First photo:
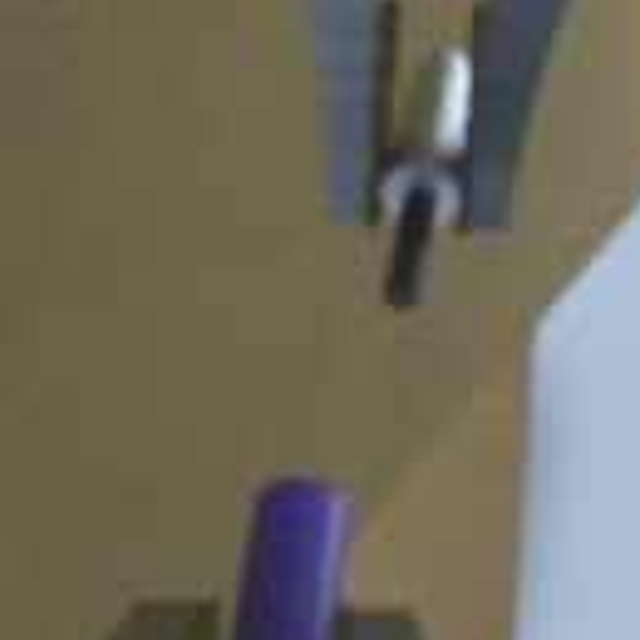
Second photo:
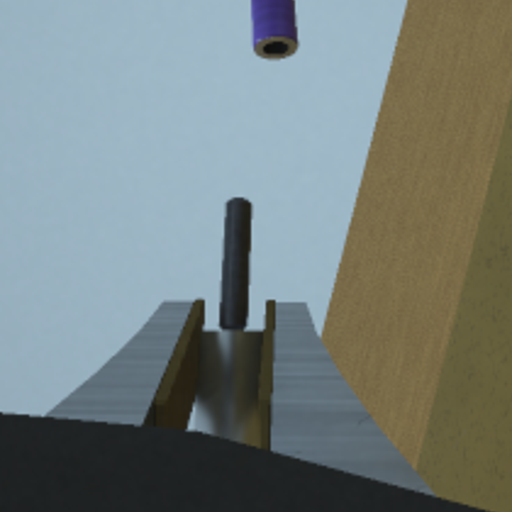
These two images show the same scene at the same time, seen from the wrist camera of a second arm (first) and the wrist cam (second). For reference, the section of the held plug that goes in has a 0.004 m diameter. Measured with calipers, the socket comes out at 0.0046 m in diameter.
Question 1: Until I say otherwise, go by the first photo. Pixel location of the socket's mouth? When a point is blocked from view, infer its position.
(301, 506)

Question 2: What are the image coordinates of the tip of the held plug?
(401, 300)

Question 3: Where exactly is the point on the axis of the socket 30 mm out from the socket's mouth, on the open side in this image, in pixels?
(335, 260)

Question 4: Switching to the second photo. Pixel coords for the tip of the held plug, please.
(239, 199)

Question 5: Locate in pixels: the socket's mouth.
(275, 48)

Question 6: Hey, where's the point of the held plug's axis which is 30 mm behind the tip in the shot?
(228, 434)

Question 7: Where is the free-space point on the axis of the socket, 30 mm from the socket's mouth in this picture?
(287, 223)

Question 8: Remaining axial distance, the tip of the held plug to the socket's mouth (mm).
26 mm

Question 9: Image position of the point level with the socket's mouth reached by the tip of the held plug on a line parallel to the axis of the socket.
(235, 53)

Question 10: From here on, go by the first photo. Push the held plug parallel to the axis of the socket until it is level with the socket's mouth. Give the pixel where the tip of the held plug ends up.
(387, 518)

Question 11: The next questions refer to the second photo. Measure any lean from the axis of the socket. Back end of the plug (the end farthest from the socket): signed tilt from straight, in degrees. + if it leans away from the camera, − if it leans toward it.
3°

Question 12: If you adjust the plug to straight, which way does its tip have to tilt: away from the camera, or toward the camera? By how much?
Away from the camera, 3 degrees

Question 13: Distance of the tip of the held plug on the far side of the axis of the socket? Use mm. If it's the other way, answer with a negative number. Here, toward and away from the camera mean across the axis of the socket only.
+1

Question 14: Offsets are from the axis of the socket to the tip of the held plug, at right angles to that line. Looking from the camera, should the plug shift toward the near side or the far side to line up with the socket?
Near side
